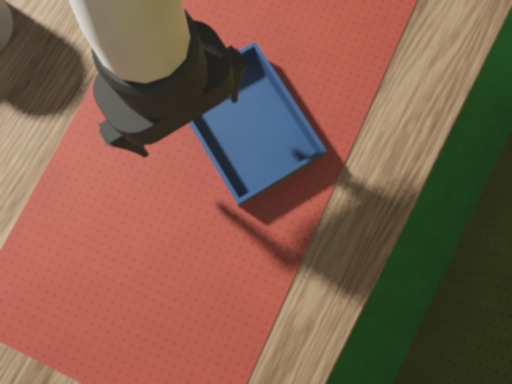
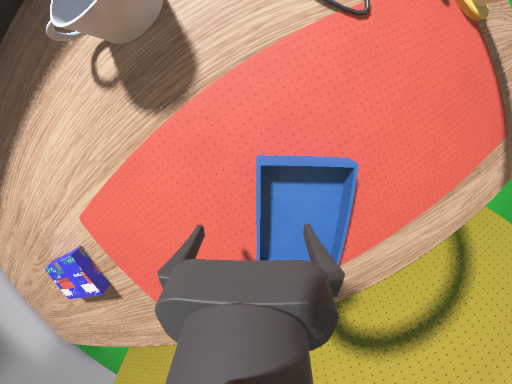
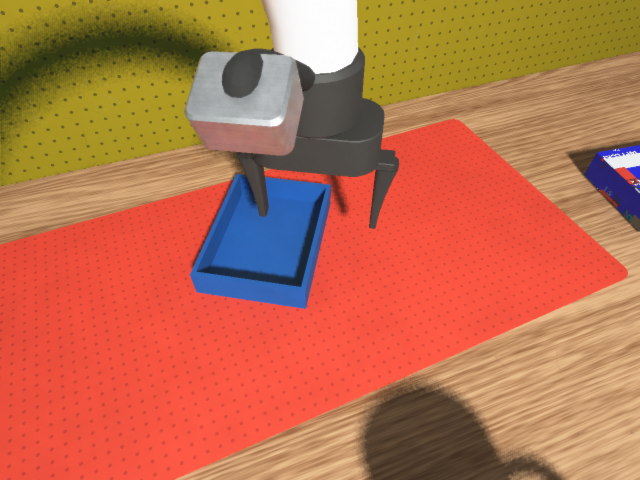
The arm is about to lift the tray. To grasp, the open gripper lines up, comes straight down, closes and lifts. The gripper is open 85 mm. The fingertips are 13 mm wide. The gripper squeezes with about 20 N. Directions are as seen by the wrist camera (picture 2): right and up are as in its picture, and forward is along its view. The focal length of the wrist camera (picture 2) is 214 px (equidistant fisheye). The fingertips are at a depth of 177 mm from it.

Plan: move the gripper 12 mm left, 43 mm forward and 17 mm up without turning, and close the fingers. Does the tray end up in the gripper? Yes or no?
Yes

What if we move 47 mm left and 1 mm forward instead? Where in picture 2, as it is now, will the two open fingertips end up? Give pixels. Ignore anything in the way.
(155, 228) and (247, 230)

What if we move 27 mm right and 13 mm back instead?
(234, 234) and (339, 231)

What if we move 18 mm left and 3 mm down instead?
(184, 232) and (282, 233)

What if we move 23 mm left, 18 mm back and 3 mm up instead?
(171, 229) and (278, 230)
